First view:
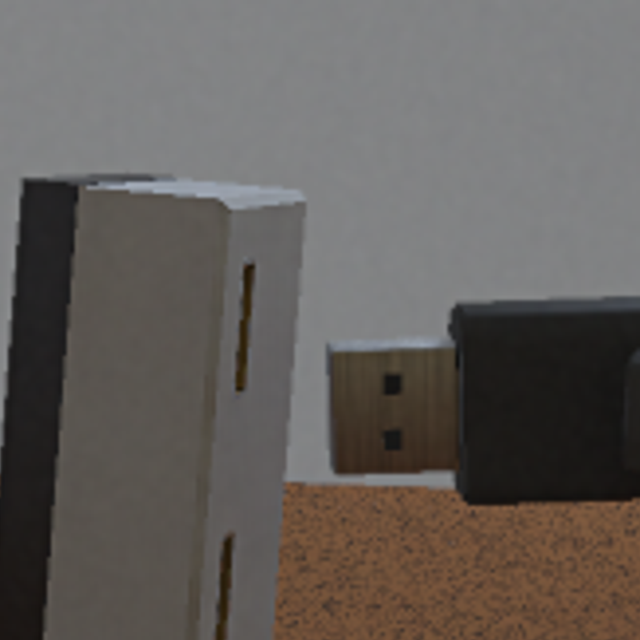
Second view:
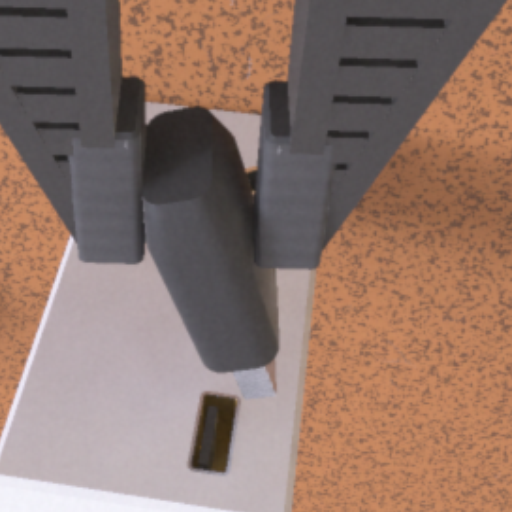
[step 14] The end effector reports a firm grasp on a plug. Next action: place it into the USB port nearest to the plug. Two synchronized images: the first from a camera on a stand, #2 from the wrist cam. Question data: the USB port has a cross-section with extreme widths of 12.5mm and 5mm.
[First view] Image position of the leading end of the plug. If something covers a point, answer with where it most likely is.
[329, 408]
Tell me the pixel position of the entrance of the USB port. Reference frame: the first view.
[244, 328]
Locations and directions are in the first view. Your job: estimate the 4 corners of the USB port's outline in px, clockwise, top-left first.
[244, 265], [254, 262], [244, 391], [234, 395]
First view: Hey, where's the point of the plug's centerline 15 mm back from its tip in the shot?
[488, 402]
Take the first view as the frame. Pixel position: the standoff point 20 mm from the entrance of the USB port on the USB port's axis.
[450, 349]
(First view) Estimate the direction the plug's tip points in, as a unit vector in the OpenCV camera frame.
[-1.00, 0.04, 0.01]
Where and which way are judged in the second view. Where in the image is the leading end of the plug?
[259, 360]
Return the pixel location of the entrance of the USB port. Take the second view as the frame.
[214, 432]
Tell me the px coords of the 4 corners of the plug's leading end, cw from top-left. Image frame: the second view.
[242, 326], [274, 322], [277, 396], [244, 400]
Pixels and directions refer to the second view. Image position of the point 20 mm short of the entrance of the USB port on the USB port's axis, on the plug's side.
[219, 345]
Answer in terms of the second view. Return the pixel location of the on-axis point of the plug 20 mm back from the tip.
[225, 275]
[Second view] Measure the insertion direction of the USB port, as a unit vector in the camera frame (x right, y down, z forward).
[-0.01, 0.69, 0.73]
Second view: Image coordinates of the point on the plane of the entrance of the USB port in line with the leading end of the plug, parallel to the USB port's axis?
[255, 401]
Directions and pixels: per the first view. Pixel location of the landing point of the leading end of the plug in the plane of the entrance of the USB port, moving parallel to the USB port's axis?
[228, 397]
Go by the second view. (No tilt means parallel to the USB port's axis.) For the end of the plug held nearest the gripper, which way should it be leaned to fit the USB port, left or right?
right
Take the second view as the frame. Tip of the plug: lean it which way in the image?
Left
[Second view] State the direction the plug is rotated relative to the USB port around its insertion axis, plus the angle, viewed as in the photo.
counterclockwise, 8°
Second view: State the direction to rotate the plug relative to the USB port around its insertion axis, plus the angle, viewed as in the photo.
clockwise, 8°
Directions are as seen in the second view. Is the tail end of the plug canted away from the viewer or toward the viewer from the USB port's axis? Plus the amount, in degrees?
6° toward
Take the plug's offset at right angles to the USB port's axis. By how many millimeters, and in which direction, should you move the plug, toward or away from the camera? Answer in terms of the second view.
5.9 mm toward the camera
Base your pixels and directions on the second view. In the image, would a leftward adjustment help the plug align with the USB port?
Yes
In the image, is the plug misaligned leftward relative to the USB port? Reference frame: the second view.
No
